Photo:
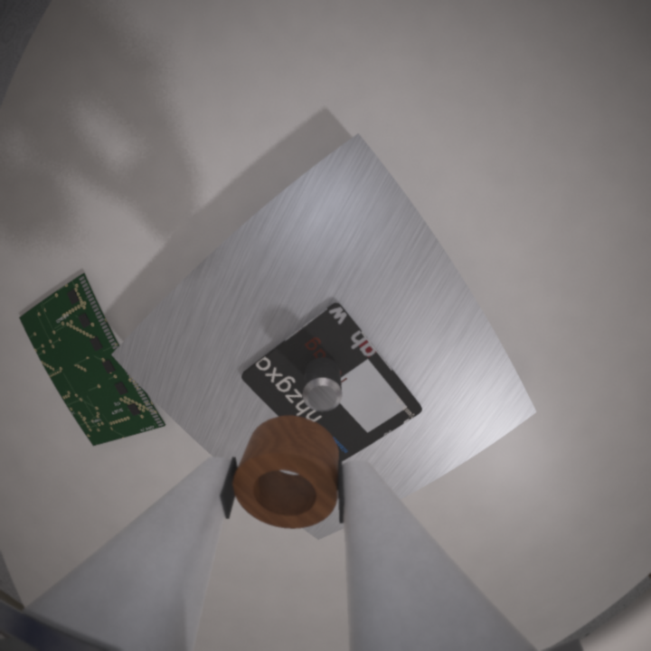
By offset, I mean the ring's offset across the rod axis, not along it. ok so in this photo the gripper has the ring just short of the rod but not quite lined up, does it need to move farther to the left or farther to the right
farther to the right
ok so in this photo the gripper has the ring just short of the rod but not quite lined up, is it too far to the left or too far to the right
too far to the left
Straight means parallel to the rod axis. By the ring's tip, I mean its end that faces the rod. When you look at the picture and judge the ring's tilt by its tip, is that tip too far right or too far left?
The tip is too far right.
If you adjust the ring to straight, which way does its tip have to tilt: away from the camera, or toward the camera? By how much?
Toward the camera, 3 degrees
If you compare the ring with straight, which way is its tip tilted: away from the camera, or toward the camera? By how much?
Away from the camera, 3 degrees
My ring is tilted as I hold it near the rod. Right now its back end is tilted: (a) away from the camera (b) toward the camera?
b
